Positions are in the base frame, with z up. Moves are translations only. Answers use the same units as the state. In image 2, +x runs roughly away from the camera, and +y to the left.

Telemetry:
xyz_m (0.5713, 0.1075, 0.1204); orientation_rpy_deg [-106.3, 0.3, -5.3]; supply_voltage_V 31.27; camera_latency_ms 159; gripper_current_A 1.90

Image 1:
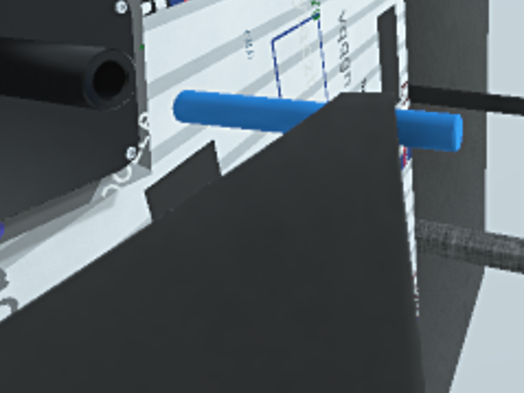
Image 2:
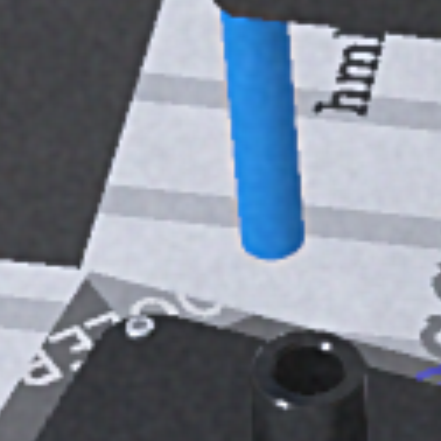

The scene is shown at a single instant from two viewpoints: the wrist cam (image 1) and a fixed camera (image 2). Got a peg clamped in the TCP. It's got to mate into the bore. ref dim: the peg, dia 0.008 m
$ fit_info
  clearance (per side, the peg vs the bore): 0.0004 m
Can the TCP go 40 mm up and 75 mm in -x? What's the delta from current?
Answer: (-0.0750, 0.0000, 0.0400)
